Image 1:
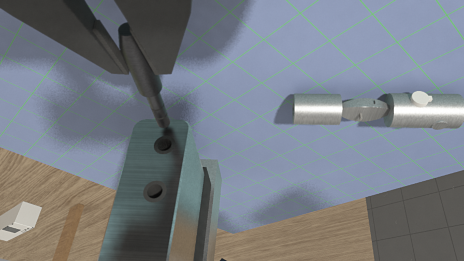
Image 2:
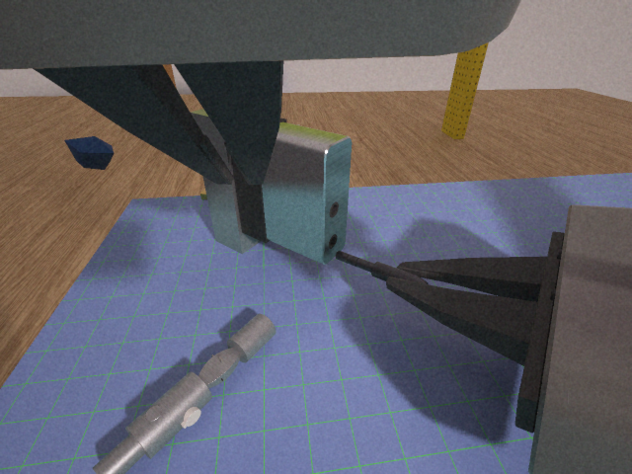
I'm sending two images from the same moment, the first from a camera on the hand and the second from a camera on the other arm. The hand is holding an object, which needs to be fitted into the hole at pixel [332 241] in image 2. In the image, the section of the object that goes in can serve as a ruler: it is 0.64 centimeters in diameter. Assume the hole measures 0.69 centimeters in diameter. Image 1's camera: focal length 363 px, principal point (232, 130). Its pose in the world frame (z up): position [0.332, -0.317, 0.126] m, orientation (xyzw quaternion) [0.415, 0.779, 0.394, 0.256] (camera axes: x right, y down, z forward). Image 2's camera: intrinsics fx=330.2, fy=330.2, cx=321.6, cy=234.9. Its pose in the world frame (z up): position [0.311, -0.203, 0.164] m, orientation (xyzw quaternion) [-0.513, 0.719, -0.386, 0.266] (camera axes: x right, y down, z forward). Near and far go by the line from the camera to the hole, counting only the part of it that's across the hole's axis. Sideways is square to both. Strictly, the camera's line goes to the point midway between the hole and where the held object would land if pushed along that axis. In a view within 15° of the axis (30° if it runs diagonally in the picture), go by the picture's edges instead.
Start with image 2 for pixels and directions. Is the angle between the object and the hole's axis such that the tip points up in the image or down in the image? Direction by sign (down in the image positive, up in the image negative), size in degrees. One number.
2

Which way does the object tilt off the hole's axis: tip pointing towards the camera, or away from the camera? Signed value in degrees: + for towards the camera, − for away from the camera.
-5

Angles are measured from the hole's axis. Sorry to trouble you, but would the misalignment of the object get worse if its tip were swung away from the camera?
Yes

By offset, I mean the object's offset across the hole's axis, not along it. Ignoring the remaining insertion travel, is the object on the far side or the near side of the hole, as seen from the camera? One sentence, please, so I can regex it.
It is on the far side.

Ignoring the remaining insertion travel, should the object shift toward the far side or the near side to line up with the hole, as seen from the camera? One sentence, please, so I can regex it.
It should shift toward the near side.
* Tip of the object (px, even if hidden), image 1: (164, 123)
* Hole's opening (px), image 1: (164, 144)
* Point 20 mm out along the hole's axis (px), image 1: (154, 120)
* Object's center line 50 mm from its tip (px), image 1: (137, 55)
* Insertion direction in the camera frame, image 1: [0.08, 0.56, 0.82]
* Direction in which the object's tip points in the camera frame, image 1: [0.03, 0.49, 0.87]
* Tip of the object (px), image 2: (337, 254)
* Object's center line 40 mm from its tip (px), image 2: (389, 274)
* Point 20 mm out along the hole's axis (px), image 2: (358, 251)
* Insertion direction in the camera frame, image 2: [-0.82, -0.33, 0.46]
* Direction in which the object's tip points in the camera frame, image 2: [-0.79, -0.28, 0.54]
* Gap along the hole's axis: 3.0 mm
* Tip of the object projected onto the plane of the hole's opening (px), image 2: (333, 252)
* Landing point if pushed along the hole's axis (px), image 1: (165, 126)
